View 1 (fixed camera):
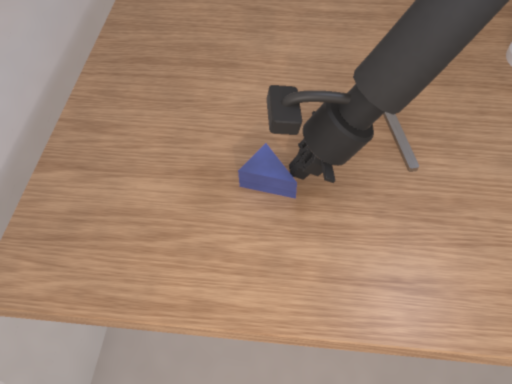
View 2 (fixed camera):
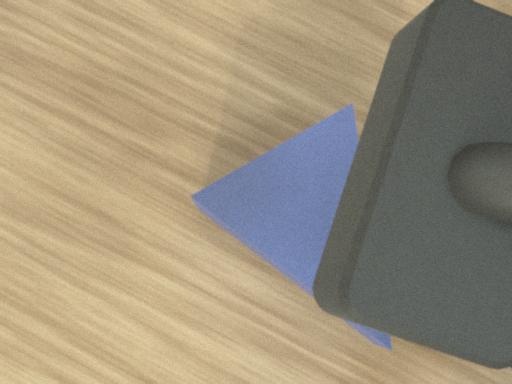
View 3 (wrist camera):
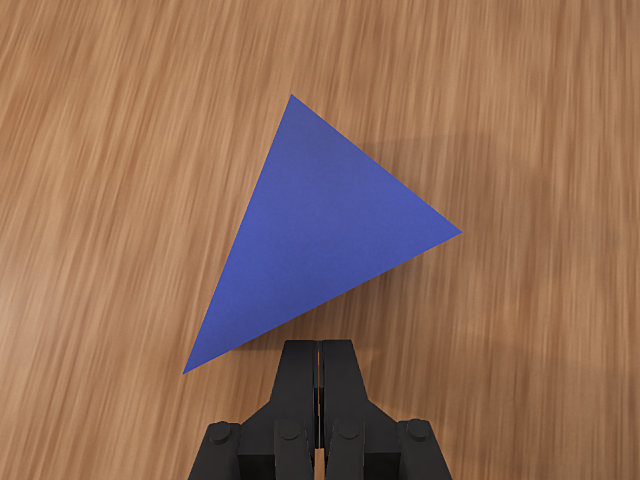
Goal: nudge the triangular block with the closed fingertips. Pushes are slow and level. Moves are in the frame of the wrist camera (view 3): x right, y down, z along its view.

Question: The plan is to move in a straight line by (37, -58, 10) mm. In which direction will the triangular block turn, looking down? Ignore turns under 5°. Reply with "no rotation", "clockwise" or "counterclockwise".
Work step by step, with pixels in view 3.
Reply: The push goes from (318, 369) to (421, 195).
In view 3, it goes mostly up.
The center of mass is at (315, 238).
The push's line passes right of the center of mass.
Pushing up, right of the center of mass, turns it counterclockwise.
Answer: counterclockwise

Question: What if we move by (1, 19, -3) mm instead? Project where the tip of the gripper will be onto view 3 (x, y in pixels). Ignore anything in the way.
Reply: (320, 433)

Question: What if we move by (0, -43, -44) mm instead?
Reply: (317, 235)

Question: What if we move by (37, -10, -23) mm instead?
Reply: (460, 366)

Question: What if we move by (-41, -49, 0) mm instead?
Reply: (192, 220)
